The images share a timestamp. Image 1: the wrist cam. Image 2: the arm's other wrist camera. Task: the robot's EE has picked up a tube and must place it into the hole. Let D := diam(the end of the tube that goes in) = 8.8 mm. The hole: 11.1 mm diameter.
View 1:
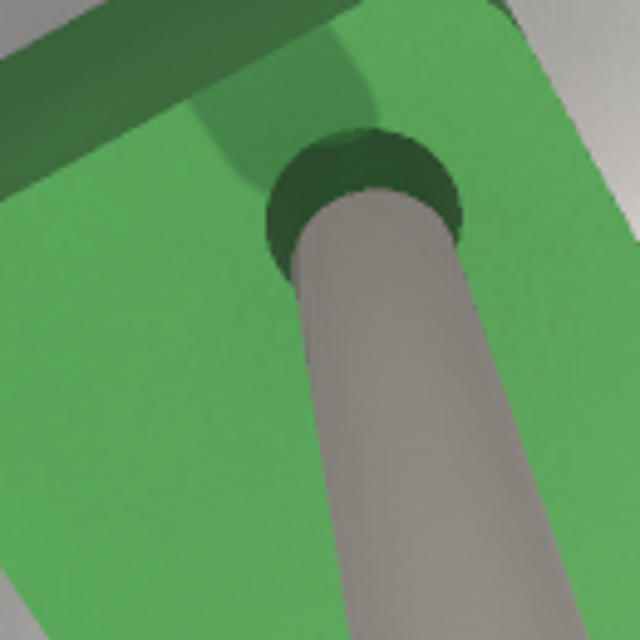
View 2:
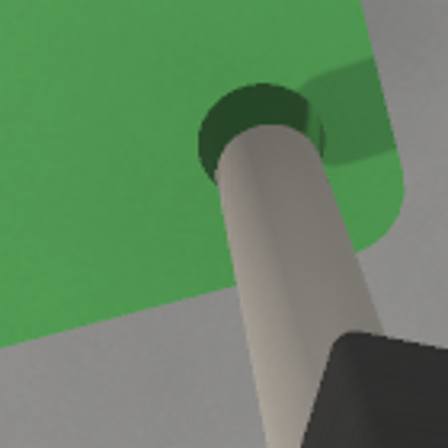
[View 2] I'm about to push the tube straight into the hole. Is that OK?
Yes. It's lined up and straight, so push it straight in.
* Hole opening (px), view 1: x=363, y=221
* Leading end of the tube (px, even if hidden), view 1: x=372, y=259
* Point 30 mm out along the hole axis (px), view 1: x=427, y=476
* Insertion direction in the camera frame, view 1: [-0.02, -0.32, 0.95]
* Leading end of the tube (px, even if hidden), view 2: x=268, y=168
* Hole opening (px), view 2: x=261, y=143
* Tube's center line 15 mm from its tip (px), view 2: x=290, y=251
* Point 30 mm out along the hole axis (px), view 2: x=309, y=316
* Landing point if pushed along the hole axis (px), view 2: x=261, y=143
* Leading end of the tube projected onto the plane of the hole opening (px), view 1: x=363, y=221
